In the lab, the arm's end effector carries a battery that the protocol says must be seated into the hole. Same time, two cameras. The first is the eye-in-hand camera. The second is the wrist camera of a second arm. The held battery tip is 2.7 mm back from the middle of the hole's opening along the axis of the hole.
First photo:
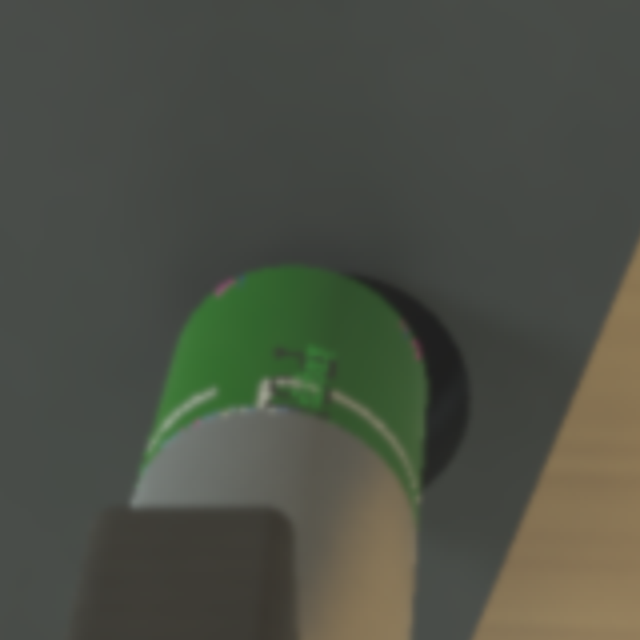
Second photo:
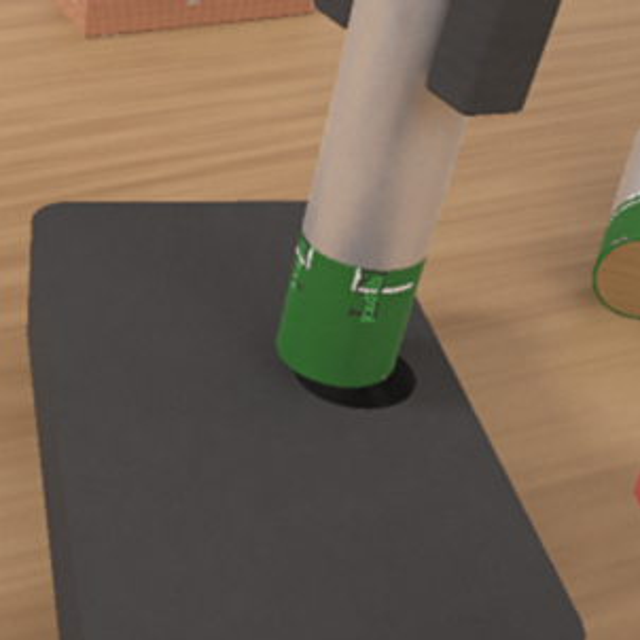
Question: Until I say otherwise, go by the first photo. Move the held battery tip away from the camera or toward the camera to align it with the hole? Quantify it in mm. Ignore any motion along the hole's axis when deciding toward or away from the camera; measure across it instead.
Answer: Away, 1.5 mm
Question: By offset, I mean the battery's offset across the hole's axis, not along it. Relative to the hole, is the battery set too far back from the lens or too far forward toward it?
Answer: Too far forward toward the lens, 1.5 mm.
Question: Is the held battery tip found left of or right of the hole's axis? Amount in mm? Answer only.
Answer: Left, 3.2 mm
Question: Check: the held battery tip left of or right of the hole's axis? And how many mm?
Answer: Left, 3.2 mm
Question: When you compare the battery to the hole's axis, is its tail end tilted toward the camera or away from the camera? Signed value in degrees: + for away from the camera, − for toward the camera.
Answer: 0
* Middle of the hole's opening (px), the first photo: [342, 398]
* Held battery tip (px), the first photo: [299, 386]
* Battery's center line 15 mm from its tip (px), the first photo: [281, 493]
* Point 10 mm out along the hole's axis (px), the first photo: [328, 465]
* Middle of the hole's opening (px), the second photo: [354, 372]
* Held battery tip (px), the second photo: [334, 353]
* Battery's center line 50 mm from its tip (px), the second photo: [417, 39]
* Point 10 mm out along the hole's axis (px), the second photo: [366, 318]
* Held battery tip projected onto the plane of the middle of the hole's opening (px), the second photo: [331, 368]
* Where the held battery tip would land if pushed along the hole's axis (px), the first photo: [303, 369]
